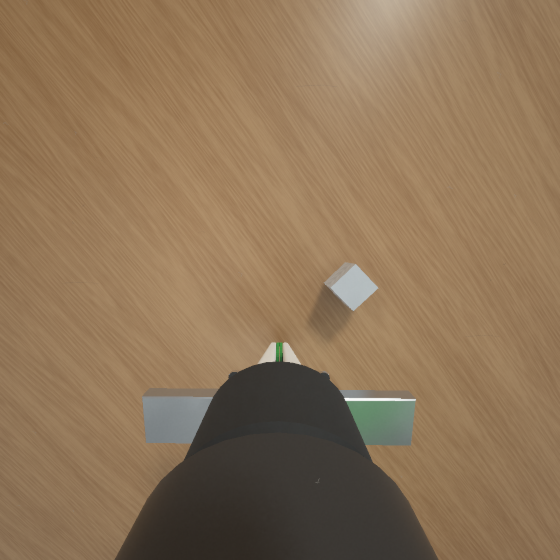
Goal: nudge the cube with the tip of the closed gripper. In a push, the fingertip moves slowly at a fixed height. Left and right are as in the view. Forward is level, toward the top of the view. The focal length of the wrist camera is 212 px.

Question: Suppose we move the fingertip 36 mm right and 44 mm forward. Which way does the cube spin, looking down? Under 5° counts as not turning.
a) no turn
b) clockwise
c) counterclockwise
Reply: b

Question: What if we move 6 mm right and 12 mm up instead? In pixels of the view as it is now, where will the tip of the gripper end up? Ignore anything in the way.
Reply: (288, 362)

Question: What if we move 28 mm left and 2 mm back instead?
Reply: (237, 355)
